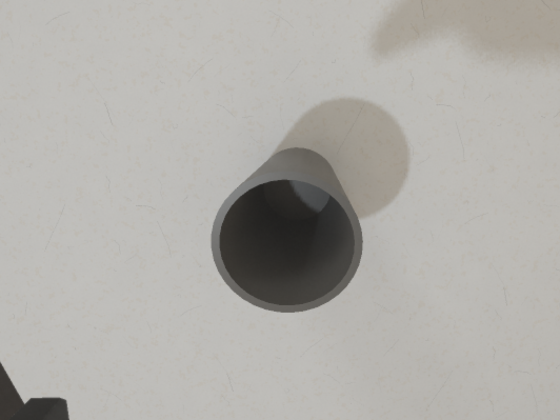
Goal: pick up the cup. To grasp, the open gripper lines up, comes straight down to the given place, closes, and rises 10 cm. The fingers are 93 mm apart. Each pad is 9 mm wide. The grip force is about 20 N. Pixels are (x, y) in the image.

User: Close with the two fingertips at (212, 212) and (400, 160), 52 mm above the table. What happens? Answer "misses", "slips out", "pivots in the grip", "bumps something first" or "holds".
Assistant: holds
